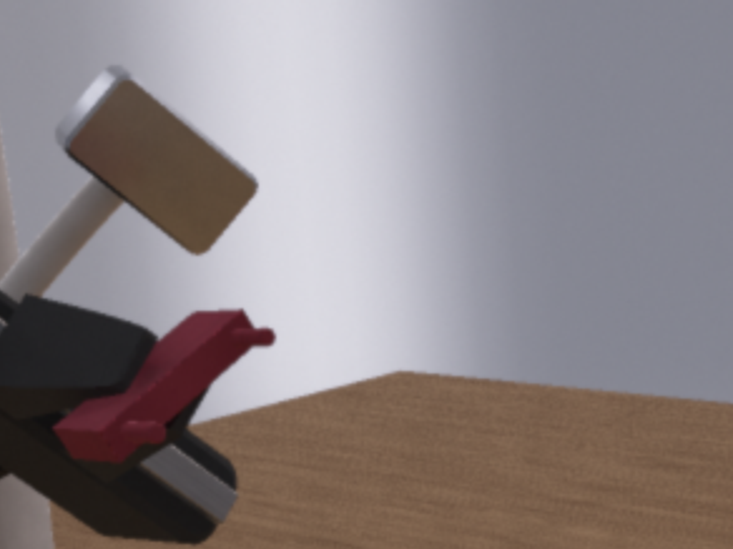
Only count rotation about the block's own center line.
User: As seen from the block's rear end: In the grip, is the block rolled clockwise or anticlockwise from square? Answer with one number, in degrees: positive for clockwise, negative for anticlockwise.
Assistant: -19
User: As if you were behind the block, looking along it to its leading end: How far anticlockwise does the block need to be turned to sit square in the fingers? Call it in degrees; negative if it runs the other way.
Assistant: -19
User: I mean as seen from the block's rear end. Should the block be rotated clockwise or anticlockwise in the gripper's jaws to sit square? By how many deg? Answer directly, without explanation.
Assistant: 19° clockwise
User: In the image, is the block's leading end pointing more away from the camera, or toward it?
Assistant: toward
